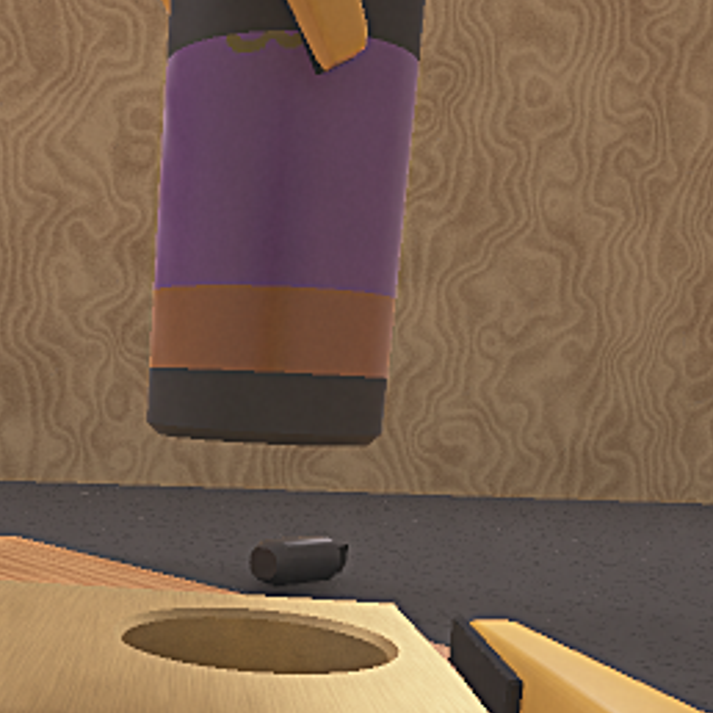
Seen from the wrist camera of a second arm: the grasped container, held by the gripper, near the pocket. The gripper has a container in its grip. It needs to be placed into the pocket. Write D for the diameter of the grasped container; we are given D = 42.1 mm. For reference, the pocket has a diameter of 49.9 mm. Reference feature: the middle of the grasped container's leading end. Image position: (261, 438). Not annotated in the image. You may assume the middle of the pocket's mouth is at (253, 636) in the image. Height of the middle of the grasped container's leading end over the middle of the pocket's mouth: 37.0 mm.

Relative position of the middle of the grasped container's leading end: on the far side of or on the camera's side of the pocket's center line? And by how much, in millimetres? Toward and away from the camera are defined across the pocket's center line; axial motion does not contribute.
Hard to tell from this view: probably between 8.0 mm to the camera's side and 2.0 mm to the far side. A closer look or another angle would help.
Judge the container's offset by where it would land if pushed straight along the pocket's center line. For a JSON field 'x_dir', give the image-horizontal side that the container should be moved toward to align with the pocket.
right
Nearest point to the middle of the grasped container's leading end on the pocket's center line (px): (269, 438)
